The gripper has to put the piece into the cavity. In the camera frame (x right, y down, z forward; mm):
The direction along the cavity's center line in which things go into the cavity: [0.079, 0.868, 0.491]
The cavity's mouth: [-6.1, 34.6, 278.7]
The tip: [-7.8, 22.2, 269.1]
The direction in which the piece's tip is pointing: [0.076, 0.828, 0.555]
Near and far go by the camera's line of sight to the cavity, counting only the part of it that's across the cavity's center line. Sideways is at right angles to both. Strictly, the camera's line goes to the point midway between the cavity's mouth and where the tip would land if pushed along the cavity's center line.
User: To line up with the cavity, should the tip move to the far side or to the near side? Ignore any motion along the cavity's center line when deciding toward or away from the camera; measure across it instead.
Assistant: far side
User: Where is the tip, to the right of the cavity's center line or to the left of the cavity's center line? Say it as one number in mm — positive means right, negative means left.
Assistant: -0.7
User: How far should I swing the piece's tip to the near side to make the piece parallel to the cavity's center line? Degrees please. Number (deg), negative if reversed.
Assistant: 4
